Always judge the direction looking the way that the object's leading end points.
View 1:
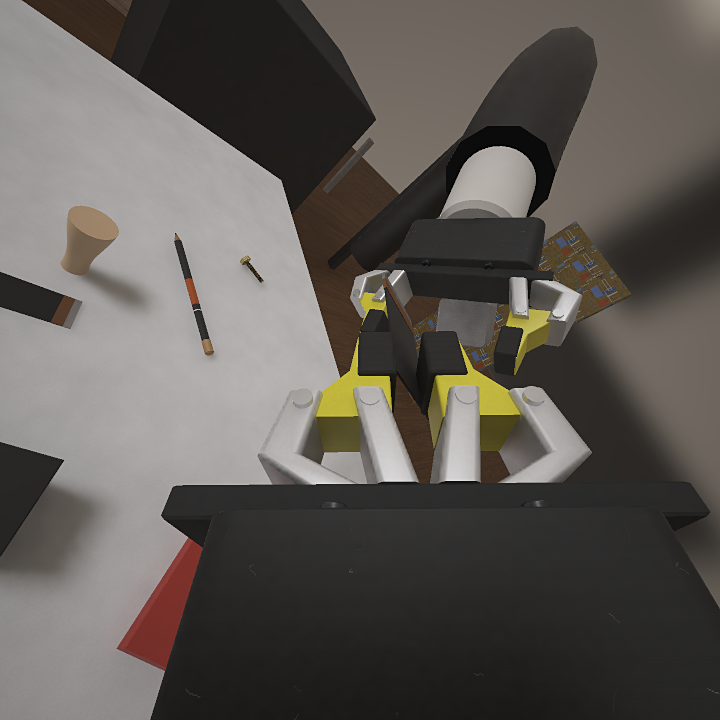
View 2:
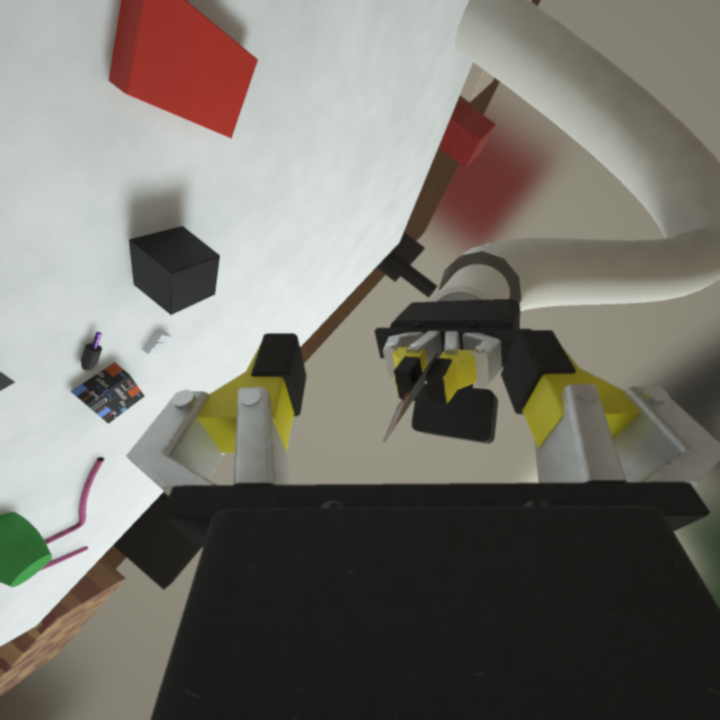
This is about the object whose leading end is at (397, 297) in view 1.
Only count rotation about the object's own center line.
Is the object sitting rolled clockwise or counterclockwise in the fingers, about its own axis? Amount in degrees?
Counterclockwise, 27 degrees
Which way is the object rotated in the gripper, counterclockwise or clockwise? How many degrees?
Counterclockwise, 27 degrees
